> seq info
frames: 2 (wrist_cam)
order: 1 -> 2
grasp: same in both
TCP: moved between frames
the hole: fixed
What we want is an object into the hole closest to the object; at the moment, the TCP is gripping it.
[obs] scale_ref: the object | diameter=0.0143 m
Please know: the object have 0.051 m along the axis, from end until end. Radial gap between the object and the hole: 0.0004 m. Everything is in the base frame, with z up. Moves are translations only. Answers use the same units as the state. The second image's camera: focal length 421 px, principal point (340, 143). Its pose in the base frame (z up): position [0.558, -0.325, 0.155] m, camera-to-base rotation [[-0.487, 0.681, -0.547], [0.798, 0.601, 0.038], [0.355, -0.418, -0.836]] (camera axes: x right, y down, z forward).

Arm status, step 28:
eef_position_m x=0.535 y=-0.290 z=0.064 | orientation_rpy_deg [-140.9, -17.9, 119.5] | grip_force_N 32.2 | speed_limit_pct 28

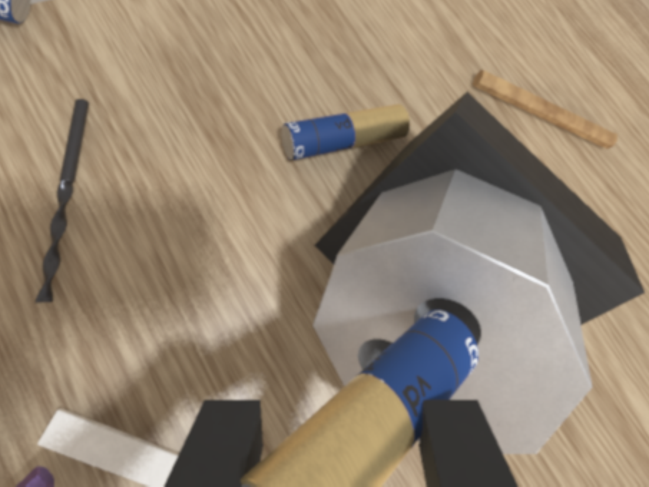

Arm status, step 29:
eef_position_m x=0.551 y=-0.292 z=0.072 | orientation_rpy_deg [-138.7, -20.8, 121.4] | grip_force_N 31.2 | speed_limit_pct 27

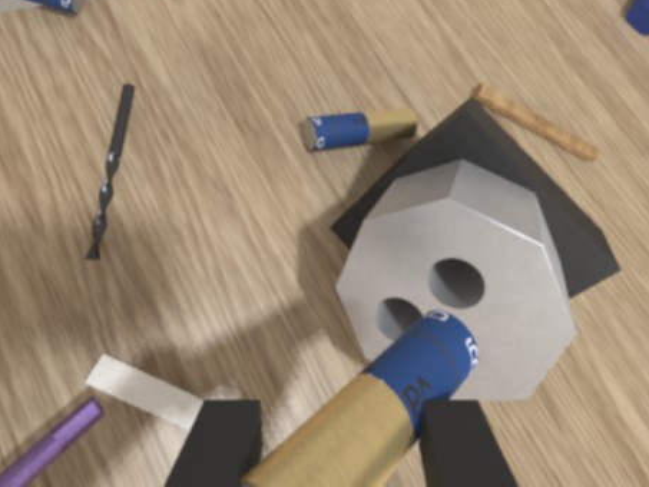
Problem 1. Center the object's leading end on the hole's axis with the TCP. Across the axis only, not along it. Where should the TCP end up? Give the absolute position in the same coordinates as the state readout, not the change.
x=0.551 y=-0.293 z=0.072
